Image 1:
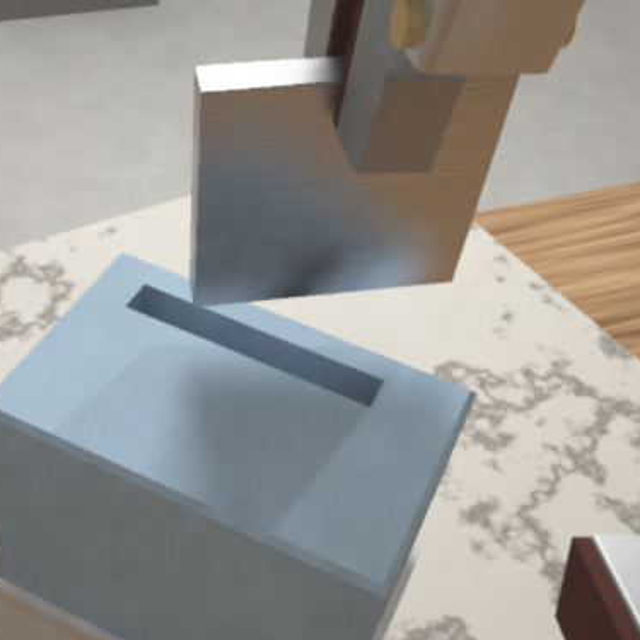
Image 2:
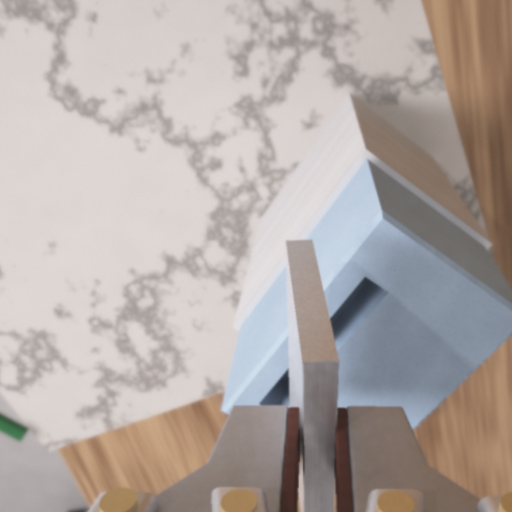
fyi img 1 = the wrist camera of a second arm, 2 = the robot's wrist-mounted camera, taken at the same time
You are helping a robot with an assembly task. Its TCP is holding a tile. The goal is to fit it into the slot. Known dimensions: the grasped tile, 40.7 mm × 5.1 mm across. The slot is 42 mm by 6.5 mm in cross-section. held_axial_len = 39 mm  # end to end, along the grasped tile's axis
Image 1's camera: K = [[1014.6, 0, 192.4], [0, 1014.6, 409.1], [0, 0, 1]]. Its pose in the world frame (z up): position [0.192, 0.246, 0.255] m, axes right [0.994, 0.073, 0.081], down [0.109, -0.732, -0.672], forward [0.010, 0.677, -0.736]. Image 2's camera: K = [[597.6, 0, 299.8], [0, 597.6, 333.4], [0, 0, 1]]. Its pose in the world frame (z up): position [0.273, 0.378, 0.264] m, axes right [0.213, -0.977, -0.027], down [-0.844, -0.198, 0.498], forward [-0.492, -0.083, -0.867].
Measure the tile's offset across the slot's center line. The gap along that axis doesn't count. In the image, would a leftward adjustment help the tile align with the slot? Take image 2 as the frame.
No
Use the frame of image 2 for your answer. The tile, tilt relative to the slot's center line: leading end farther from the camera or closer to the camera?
closer
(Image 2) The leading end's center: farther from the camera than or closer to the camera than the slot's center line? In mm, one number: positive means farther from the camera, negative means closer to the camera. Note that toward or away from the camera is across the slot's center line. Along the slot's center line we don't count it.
-10.7
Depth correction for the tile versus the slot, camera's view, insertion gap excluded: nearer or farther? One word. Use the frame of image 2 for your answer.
farther
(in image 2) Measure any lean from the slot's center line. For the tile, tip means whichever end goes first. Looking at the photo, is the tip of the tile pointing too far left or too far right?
It's pointing too far left.
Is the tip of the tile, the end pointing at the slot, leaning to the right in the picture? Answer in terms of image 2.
No
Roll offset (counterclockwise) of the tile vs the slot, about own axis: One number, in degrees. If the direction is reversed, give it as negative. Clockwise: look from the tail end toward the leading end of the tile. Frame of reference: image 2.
36
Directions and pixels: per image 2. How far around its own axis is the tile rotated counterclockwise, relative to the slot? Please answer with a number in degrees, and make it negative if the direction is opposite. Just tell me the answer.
36
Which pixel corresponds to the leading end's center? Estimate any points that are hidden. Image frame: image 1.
(321, 283)
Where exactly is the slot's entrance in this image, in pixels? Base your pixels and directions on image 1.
(252, 342)
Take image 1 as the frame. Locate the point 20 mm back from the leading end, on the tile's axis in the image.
(338, 185)
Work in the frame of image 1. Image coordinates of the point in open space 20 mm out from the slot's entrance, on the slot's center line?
(269, 241)
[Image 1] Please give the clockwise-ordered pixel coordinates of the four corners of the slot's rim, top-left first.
(144, 283), (384, 380), (370, 407), (125, 306)
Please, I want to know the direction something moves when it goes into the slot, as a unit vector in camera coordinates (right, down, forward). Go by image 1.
[-0.08, 0.67, 0.74]
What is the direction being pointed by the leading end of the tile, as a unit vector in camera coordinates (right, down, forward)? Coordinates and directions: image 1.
[-0.02, 0.58, 0.81]
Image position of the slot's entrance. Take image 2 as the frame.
(319, 351)
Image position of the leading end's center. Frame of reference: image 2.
(300, 327)
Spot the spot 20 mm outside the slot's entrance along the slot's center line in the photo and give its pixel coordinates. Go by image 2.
(320, 403)
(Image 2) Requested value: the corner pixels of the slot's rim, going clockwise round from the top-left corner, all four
(365, 276), (388, 292), (280, 416), (258, 403)
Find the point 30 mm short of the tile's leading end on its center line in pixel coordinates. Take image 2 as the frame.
(313, 425)
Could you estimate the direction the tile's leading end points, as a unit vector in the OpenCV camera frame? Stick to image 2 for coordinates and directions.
[-0.08, -0.56, 0.82]
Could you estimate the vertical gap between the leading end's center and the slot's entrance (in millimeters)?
8.0 mm
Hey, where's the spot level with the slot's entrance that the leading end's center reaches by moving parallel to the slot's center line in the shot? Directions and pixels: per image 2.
(301, 310)
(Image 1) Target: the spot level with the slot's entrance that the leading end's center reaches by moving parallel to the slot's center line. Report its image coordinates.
(312, 321)
